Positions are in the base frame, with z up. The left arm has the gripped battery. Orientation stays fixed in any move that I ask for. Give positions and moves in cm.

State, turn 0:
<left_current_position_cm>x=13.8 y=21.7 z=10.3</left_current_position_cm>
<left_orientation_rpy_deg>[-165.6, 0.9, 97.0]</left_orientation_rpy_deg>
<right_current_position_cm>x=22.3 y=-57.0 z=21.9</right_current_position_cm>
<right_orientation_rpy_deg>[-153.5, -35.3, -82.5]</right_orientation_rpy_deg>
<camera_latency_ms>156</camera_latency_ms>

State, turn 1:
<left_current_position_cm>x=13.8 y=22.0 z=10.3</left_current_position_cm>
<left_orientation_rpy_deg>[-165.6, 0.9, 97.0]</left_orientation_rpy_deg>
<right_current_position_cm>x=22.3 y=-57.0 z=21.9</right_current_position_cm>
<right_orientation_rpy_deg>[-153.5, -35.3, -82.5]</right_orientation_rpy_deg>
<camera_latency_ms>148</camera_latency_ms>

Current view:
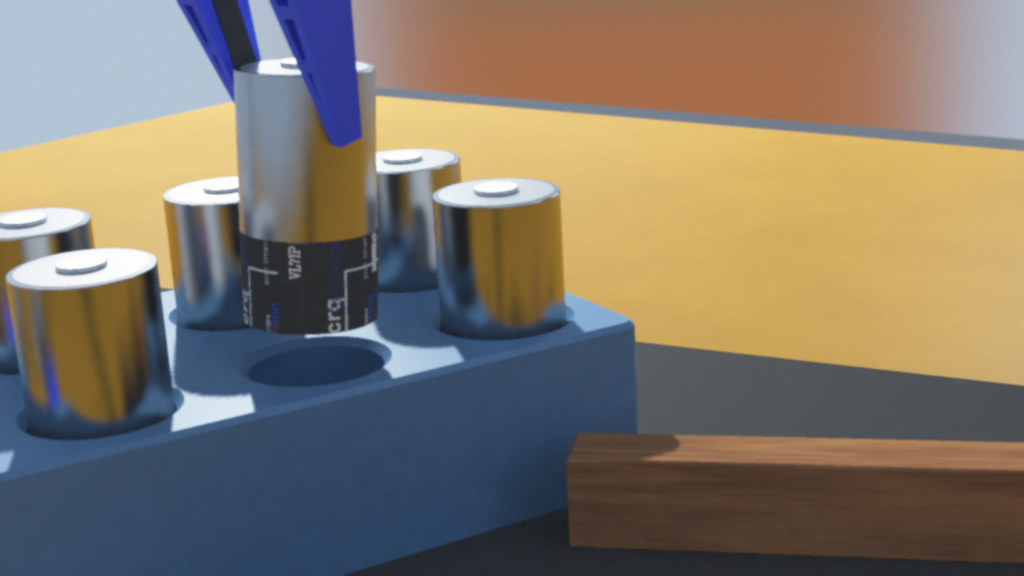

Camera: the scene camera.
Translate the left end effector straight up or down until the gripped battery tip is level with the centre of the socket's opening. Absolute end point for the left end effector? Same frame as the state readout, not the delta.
x=13.8 y=22.0 z=9.2
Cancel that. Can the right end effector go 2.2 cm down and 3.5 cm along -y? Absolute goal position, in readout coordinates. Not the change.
x=22.3 y=-60.5 z=19.7
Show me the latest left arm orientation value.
[-165.6, 0.9, 97.0]
